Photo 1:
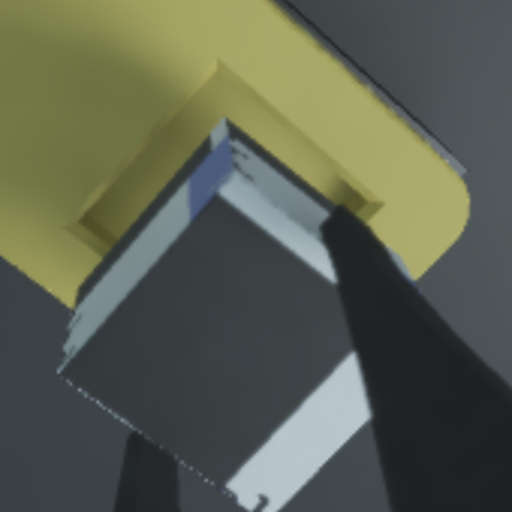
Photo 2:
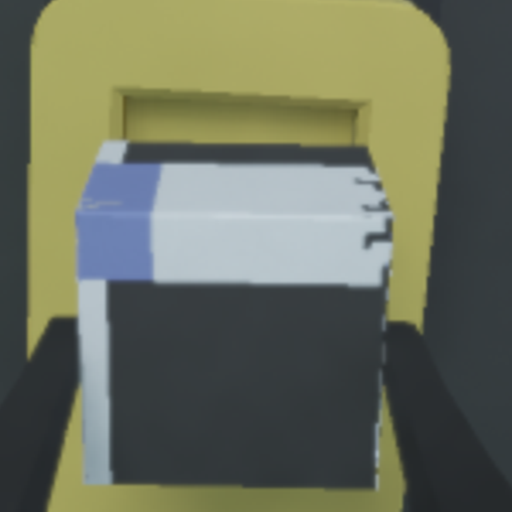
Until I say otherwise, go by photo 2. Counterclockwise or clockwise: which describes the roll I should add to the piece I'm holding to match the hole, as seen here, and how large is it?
Clockwise, 2.5°.
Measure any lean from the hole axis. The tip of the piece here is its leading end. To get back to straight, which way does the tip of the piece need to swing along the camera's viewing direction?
Away from the camera
